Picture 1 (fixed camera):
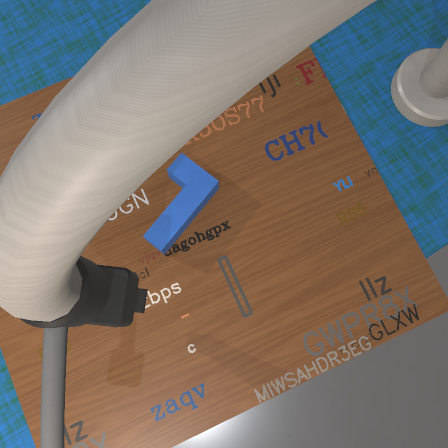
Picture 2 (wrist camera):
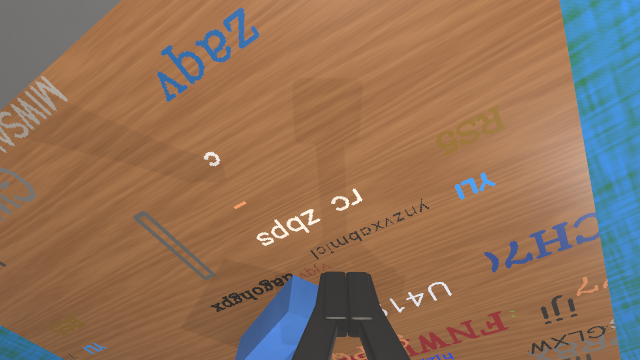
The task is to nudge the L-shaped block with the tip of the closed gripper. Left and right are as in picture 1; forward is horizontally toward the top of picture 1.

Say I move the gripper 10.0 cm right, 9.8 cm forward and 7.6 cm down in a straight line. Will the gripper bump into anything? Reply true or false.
true
